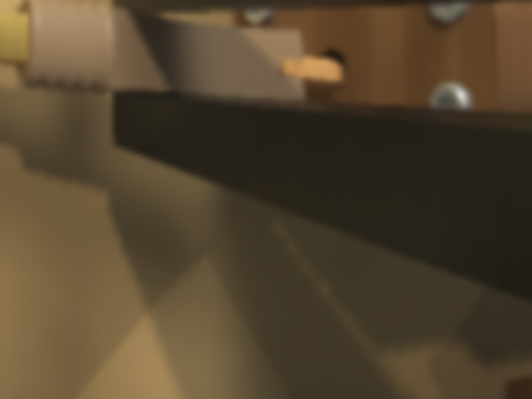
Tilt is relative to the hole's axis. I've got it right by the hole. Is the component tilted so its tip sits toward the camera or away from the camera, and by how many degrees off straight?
Tip toward the camera, 13°

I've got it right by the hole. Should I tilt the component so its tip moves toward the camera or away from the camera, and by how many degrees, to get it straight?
Tip away from the camera, 13°

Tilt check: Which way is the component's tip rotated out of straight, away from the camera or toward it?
The tip is rotated 13° toward the camera.

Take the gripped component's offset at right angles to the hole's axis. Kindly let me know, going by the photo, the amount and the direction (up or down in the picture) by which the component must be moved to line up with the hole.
Up, 1.3 mm

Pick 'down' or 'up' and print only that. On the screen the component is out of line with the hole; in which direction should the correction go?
up

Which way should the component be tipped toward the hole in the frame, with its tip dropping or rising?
rising

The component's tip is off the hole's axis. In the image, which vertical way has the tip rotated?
Down

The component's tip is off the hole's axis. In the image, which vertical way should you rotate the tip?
Up
